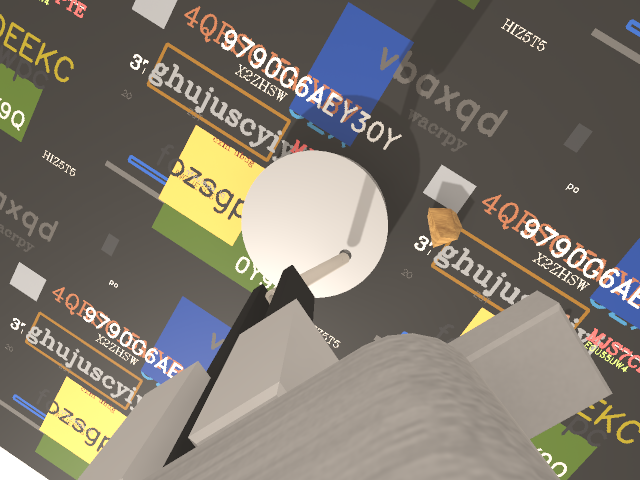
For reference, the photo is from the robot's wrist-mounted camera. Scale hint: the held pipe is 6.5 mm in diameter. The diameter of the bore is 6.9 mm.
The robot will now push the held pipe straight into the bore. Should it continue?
No. Tilt the held pipe's back end 17 degrees to the right, pivoting on its tip. Then push it straight in.
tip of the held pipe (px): [343, 258]
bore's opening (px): [345, 255]
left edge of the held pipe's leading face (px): [338, 257]
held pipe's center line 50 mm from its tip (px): [299, 283]
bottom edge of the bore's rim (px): [345, 261]
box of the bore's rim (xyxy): [339, 249, 351, 261]
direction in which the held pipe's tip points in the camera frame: [0.44, -0.18, 0.88]
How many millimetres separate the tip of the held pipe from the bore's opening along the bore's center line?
Unclear from nearly end-on: roughly 0 to 25 mm. A look from the side would help.
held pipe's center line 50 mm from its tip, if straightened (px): [333, 283]
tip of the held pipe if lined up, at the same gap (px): [343, 258]
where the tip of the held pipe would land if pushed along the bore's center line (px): [345, 255]
